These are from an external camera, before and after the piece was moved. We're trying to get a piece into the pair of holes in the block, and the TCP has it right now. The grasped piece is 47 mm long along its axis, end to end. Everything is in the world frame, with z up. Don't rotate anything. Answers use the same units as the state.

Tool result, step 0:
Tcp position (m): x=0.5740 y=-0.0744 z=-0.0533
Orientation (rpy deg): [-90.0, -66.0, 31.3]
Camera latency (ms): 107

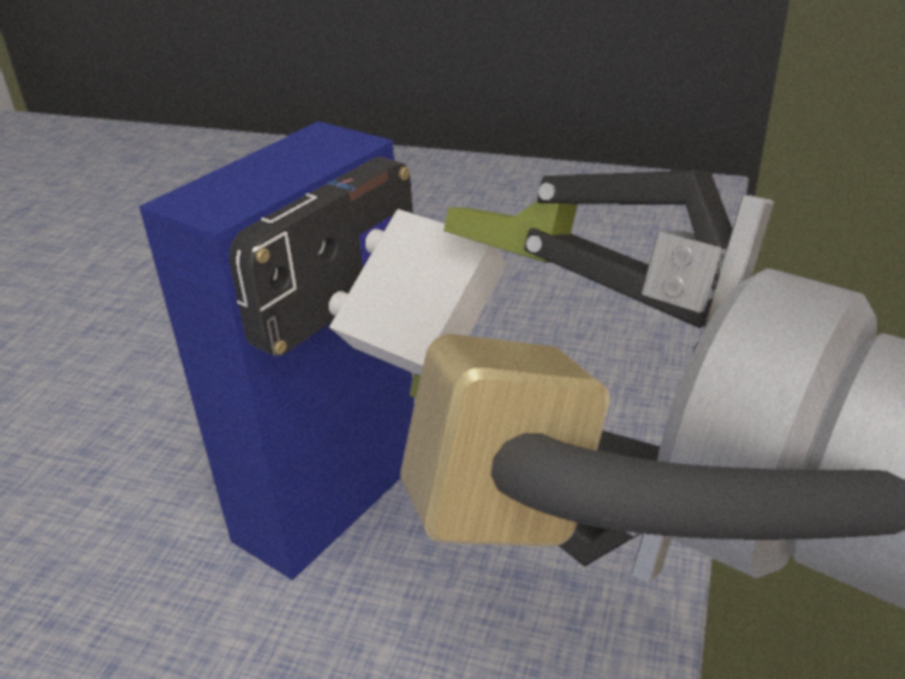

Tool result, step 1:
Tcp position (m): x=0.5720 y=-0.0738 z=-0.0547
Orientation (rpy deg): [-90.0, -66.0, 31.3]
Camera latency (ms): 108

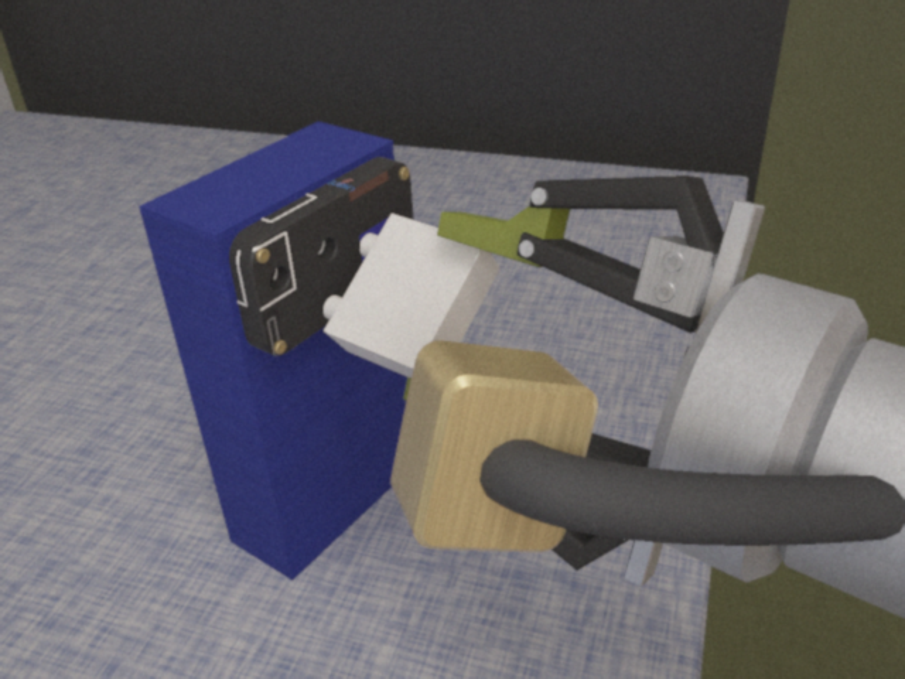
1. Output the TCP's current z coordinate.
-0.0547 m

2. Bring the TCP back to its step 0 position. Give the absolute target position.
x=0.5740 y=-0.0744 z=-0.0533
